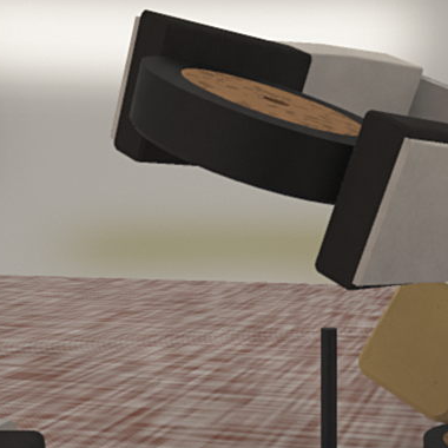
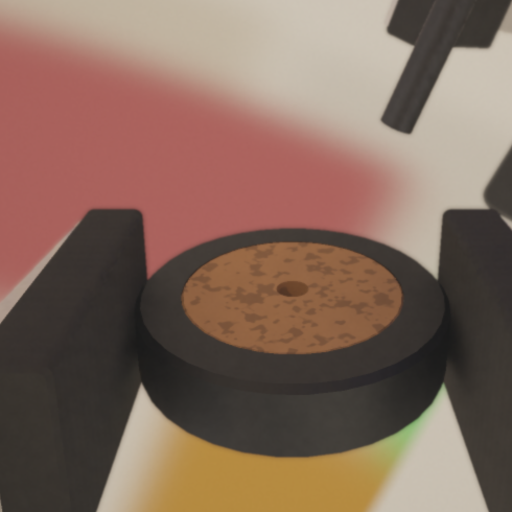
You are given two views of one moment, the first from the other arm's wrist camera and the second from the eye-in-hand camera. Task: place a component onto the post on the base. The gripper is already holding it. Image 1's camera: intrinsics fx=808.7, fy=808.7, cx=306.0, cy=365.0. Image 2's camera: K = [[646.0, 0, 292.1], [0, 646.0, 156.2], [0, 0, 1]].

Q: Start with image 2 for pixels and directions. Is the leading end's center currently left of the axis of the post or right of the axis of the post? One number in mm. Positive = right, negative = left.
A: -2.8
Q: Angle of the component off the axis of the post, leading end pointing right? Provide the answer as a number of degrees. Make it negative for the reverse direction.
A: -22
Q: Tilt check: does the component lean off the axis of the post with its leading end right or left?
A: Left
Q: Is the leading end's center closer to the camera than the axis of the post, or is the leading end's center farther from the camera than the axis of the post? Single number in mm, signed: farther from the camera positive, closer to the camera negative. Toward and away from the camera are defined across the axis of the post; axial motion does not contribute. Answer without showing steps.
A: +20.6
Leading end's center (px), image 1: (259, 157)
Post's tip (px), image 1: (329, 328)
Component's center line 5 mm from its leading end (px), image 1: (268, 126)
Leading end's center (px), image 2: (292, 288)
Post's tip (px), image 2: (395, 126)
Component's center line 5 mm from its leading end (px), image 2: (292, 320)
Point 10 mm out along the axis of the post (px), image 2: (352, 217)
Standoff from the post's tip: 31.5 mm
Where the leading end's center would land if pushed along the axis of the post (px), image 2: (387, 82)
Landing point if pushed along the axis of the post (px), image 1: (263, 346)
